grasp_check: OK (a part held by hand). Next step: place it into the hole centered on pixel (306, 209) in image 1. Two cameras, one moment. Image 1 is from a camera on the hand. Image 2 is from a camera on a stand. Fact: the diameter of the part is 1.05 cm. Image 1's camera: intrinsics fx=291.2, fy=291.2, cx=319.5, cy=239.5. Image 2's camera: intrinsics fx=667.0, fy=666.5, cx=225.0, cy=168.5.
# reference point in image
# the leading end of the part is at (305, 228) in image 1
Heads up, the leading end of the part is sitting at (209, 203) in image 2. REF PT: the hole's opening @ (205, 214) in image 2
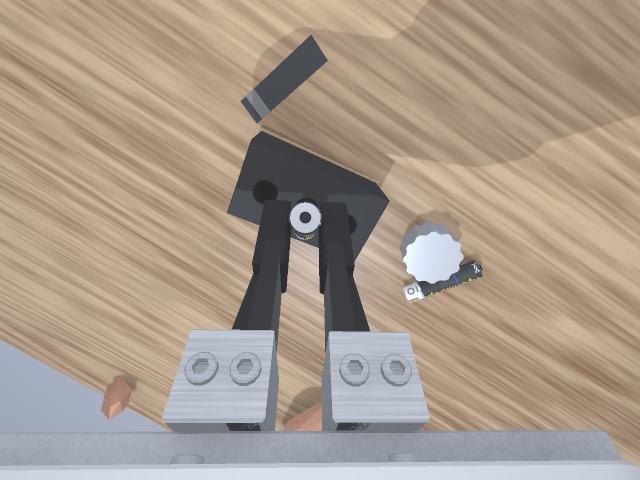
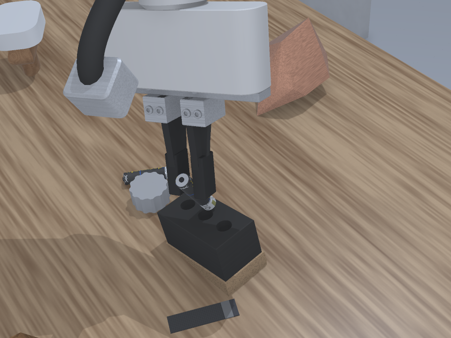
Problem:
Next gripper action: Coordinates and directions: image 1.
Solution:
Tilt the part's tail end 29° away from the camera, pivoting on its tip. Shift the part 0.5 mm right and 7.6 mm towards the camera. Then push it straight in.
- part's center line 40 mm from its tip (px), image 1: (305, 219)
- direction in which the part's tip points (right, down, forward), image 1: [-0.05, 0.03, 1.00]
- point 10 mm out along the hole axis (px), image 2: (202, 204)
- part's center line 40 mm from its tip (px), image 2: (184, 182)
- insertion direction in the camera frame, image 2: [0.21, 0.79, 0.58]
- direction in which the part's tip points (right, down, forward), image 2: [0.39, 0.40, 0.83]
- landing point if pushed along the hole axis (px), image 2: (210, 208)
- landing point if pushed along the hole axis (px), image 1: (305, 224)
